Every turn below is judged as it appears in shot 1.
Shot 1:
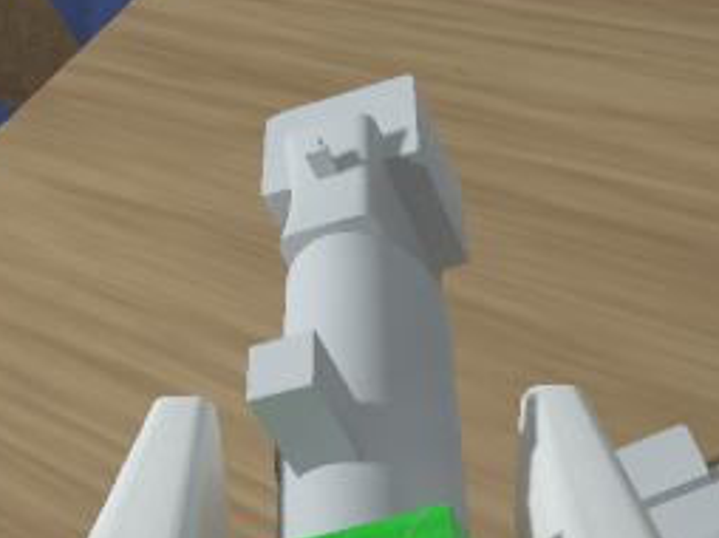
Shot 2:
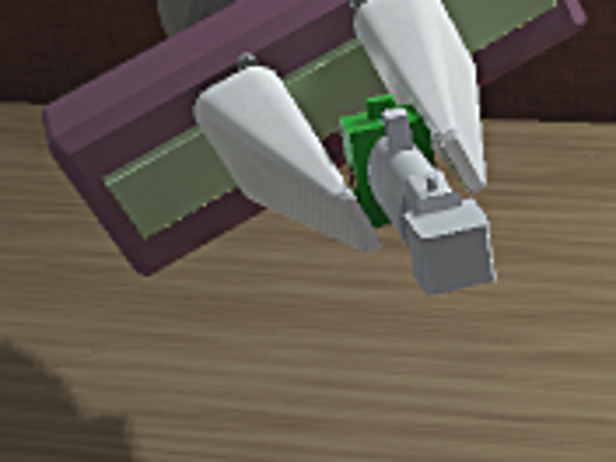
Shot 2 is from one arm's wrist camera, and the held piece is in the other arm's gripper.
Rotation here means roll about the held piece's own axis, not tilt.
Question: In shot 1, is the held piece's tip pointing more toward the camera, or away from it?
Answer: Away
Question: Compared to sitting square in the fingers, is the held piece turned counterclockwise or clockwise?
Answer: Counterclockwise
